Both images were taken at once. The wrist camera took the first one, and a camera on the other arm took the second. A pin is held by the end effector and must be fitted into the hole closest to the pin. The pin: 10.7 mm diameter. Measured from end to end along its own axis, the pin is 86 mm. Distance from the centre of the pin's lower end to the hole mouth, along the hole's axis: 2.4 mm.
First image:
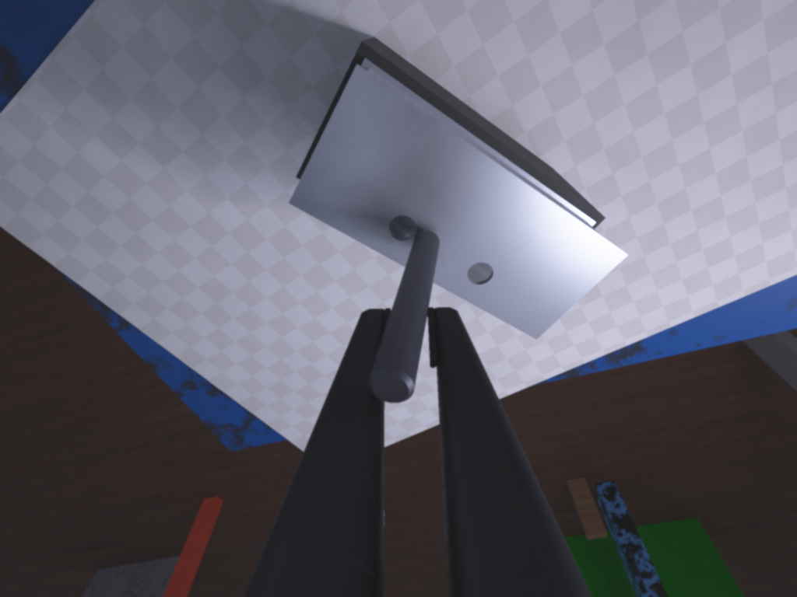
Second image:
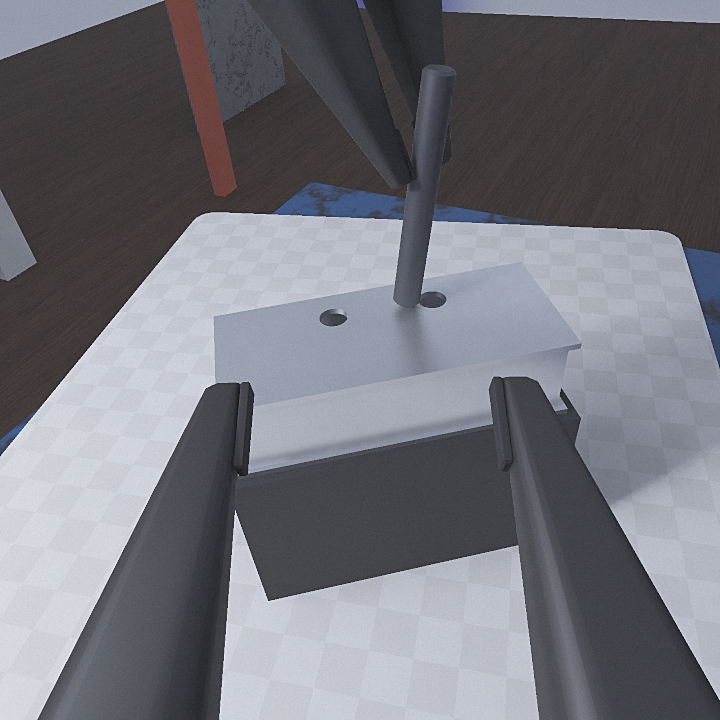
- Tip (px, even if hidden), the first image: (427, 241)
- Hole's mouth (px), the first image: (402, 228)
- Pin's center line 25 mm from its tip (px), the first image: (420, 268)
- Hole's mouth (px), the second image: (432, 299)
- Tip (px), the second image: (406, 301)
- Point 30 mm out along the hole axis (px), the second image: (432, 234)
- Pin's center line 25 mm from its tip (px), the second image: (414, 245)
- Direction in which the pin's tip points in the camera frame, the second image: [-0.07, 0.78, 0.62]
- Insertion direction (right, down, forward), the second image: [0.08, 0.74, 0.66]
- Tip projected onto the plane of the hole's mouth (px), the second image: (406, 306)
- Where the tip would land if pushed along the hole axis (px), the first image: (426, 239)
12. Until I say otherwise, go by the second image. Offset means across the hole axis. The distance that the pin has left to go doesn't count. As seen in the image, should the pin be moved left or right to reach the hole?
Right
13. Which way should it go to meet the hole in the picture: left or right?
Right
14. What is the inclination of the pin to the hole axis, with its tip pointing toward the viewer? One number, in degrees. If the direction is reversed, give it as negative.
4
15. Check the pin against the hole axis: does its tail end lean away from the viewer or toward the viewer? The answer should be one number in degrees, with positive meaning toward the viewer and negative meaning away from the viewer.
-4
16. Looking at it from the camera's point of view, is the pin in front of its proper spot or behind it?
front
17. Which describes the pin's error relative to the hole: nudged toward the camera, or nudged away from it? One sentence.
It's nudged toward the camera.
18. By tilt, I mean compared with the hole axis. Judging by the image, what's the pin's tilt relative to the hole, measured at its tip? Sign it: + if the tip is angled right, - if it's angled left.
-8°
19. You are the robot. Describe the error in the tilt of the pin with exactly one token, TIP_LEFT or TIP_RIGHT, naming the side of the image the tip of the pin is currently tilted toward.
TIP_LEFT
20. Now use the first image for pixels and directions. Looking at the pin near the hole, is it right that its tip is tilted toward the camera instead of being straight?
No
